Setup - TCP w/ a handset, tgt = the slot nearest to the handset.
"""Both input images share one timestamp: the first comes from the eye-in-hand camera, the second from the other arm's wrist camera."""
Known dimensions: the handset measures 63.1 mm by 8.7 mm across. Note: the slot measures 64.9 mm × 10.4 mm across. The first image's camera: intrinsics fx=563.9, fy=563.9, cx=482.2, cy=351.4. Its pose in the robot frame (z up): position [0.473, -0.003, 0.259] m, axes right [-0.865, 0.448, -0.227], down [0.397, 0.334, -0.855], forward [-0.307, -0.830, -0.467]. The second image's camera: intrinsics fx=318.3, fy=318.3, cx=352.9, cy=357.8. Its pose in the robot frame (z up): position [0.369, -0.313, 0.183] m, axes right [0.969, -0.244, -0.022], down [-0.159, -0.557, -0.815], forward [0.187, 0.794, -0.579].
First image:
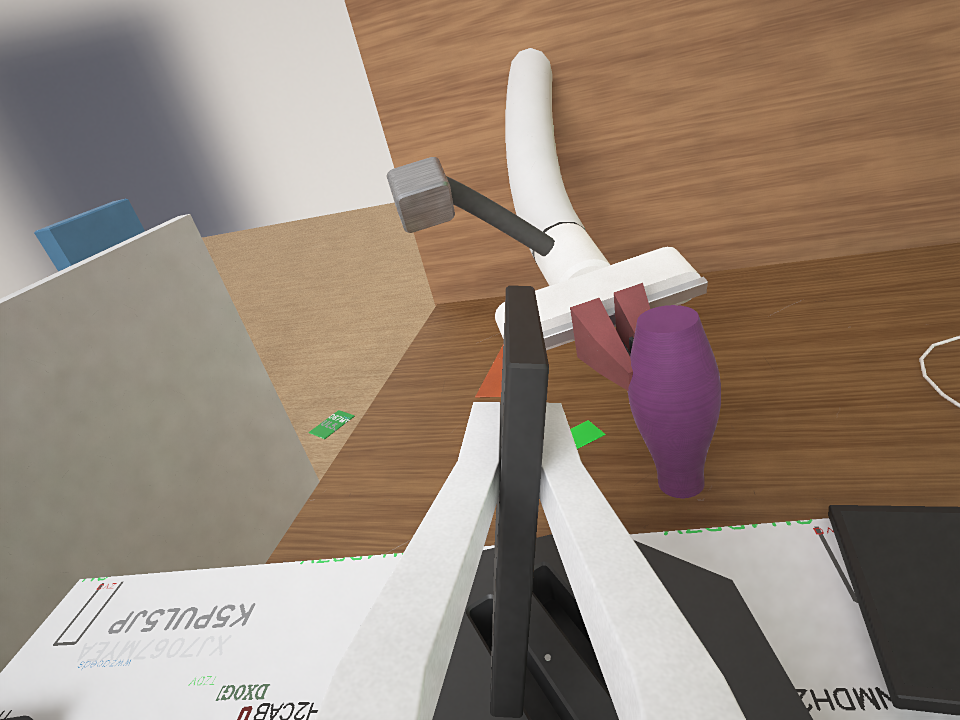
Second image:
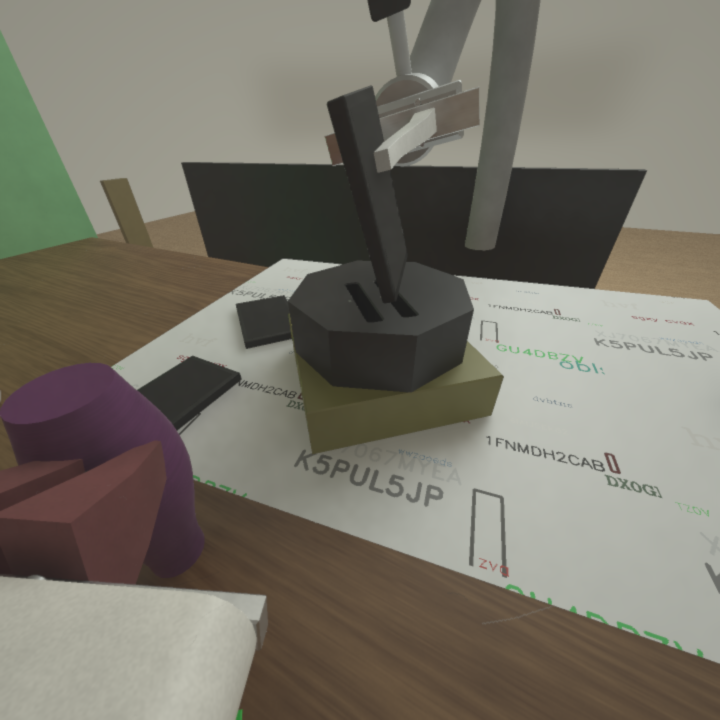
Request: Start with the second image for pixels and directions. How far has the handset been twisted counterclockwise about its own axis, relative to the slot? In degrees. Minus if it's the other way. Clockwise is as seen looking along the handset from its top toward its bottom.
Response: -28.8
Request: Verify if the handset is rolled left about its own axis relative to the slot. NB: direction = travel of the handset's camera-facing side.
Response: Yes
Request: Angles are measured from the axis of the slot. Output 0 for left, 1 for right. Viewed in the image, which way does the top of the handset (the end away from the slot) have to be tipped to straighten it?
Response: 1
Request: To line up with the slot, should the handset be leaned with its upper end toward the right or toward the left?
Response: Its upper end should be leaned toward the right.
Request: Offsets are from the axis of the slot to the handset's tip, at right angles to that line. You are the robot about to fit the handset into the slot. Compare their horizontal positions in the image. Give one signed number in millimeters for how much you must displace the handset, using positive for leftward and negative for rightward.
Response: +1 mm
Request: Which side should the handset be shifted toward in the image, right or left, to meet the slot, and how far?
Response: Left, 1 mm
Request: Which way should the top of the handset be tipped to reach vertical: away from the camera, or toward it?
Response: away
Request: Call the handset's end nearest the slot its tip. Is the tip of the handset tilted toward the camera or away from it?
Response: away
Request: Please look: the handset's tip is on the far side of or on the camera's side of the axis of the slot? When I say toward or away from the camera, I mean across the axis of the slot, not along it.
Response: Camera's side
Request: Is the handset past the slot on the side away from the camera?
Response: No
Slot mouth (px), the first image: (524, 673)
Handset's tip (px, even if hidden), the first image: (506, 622)
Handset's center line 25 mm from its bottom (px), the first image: (509, 558)
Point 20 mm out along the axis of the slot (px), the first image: (511, 634)
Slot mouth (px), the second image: (393, 295)
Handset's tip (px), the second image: (396, 277)
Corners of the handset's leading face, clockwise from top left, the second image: (397, 258), (406, 256), (395, 302), (384, 303)
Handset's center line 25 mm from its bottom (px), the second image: (388, 242)
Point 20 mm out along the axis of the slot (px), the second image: (394, 268)
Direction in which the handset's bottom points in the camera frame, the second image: [0.30, 0.74, 0.61]
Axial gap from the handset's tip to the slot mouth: 17 mm
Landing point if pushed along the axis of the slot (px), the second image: (395, 300)
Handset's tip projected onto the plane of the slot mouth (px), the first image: (516, 654)
